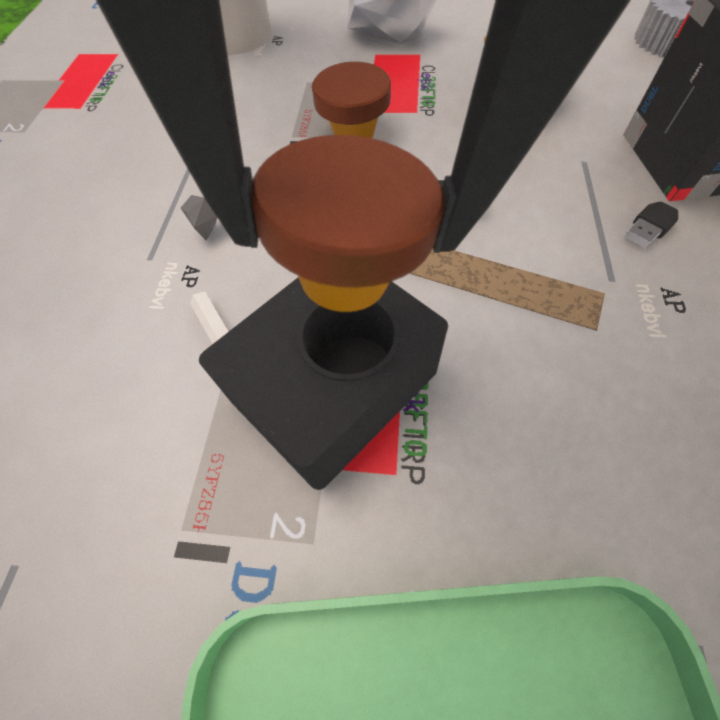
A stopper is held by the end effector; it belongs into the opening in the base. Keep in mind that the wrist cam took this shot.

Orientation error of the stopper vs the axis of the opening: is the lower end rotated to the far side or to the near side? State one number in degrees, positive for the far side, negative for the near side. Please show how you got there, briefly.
Lower end at (343, 279)
30 mm back along its center line: (349, 188)
If it were straight, that would be at (333, 195)
The difference has a component of 6.4 px to the far side
At about 2.92 px/mm, that's 6.4 / 2.92 = 2.2 mm
Its back end leans asin(2.2 / 30) = 4° that way, so its lower end points to the near side
Answer: -4

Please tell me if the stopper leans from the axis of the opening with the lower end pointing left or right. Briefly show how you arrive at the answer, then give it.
Lower end at (343, 279)
30 mm back along its center line: (349, 188)
If it were straight, that would be at (333, 195)
The difference has a component of 16.9 px right
At about 4.26 px/mm, that's 16.9 / 4.26 = 4.0 mm
Its back end leans asin(4.0 / 30) = 8° that way, so its lower end points left
Answer: left

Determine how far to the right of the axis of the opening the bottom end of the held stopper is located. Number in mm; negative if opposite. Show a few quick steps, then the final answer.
Lower end at (343, 279), opening at (348, 333)
Gap along the axis ≈ 31.0 mm
Pushed straight in, it lands at (350, 334)
Its miss has a component of 2.3 px right
Scale that way ≈ 2.77 px/mm
Offset = 2.3 / 2.77 = 0.8 mm
Answer: +0.8

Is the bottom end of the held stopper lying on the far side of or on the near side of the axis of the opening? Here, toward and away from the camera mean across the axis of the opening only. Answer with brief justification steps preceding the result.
Lower end at (343, 279), opening at (348, 333)
Gap along the axis ≈ 31.0 mm
Pushed straight in, it lands at (350, 334)
Its miss has a component of 1.7 px to the near side
Scale that way ≈ 2.34 px/mm
Offset = 1.7 / 2.34 = 0.7 mm
Answer: near side

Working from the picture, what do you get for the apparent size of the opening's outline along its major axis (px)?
92 px

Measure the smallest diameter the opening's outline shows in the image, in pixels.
77 px

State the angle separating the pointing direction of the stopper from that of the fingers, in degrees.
0 degrees

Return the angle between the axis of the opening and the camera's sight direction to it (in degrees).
32 degrees

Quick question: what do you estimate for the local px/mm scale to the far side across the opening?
2.3

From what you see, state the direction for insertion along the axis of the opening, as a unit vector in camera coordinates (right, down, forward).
[0.05, 0.48, 0.88]
